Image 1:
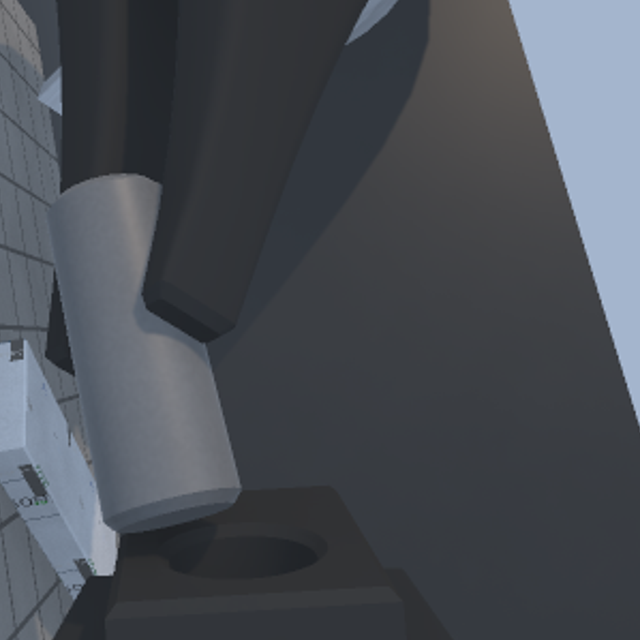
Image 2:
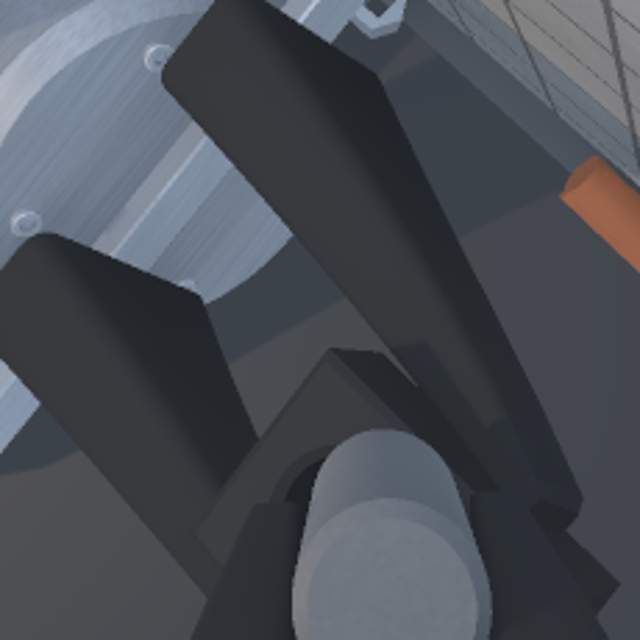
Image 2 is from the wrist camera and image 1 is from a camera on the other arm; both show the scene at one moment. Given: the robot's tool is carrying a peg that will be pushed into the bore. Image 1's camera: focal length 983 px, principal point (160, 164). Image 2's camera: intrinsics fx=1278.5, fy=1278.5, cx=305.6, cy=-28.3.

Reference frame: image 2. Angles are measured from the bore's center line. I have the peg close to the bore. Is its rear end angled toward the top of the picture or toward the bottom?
Bottom
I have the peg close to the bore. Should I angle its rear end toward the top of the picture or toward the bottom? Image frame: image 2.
Top
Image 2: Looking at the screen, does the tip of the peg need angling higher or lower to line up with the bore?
Lower
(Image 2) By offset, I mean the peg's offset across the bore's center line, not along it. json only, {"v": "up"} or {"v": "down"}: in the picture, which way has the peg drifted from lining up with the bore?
{"v": "up"}
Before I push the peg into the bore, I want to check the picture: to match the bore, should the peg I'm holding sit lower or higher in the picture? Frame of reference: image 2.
lower
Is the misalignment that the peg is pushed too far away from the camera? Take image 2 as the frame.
No
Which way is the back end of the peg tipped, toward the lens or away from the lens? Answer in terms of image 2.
Toward the lens
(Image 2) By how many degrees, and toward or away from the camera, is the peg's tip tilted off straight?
21 degrees, away from the camera.
